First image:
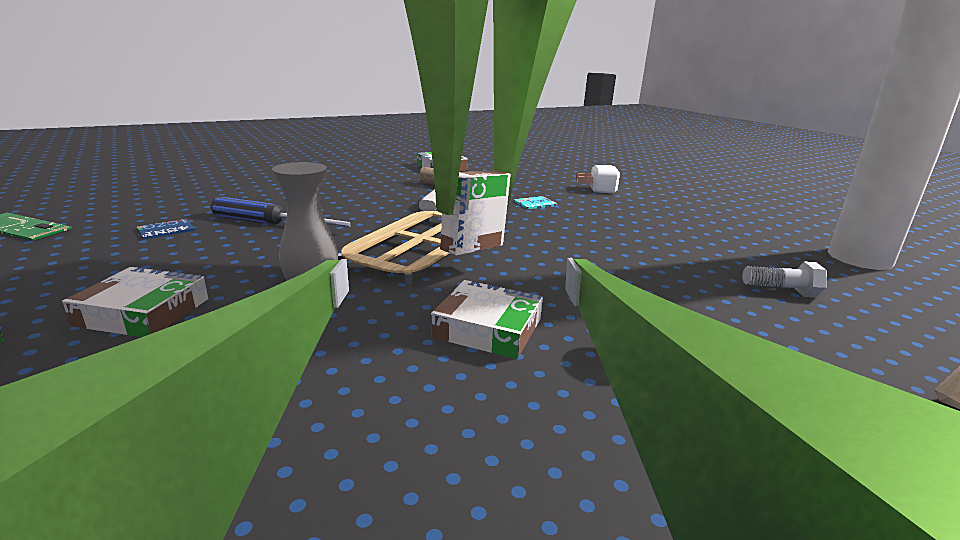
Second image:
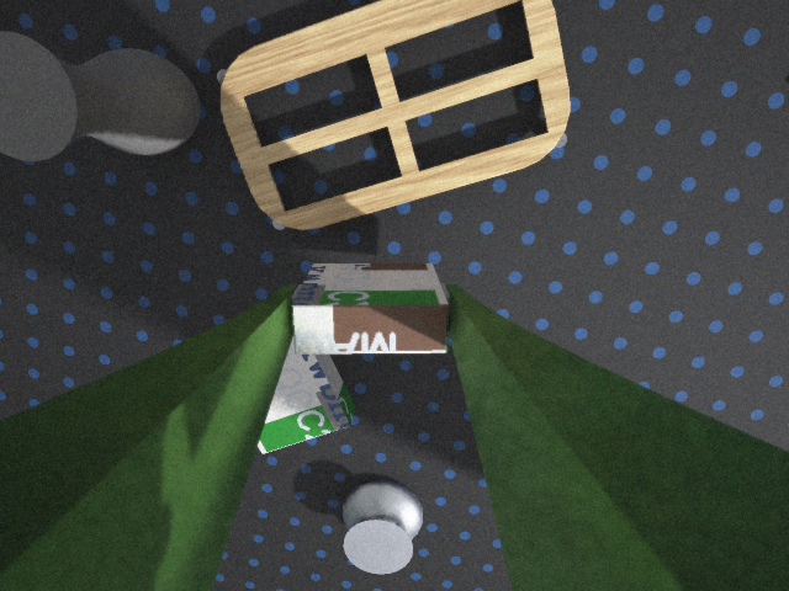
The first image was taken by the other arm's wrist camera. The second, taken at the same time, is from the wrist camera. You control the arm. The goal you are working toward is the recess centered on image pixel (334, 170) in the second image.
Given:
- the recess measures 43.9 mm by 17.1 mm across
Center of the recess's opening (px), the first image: [415, 251]
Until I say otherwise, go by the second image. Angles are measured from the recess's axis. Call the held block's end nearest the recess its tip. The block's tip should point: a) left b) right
b
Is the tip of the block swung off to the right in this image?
No.
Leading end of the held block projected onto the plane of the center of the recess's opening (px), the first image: [471, 263]
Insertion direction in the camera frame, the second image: [0.08, -0.33, 0.94]
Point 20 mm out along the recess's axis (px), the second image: [321, 177]
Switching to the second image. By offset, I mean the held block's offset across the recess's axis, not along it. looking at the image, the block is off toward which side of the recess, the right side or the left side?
the right side
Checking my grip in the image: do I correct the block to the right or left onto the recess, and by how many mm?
Left, 14.3 mm
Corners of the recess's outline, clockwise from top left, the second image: [266, 164], [387, 126], [402, 176], [284, 212]
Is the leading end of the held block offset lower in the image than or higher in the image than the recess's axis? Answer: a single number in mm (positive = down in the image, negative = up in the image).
36.6
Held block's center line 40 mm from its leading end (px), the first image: [478, 181]
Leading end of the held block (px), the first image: [472, 247]
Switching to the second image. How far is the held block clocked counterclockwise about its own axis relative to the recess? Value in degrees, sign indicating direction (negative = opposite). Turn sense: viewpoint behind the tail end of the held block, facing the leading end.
-17
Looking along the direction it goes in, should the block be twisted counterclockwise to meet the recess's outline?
Yes.
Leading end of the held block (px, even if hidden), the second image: [373, 282]
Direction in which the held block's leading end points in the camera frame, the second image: [-0.02, -0.30, 0.95]
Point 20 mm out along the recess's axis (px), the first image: [415, 222]
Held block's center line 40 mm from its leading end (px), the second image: [371, 323]
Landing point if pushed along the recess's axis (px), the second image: [376, 273]
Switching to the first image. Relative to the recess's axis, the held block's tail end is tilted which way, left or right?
Right
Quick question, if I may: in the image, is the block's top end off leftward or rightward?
It is off 3° rightward.
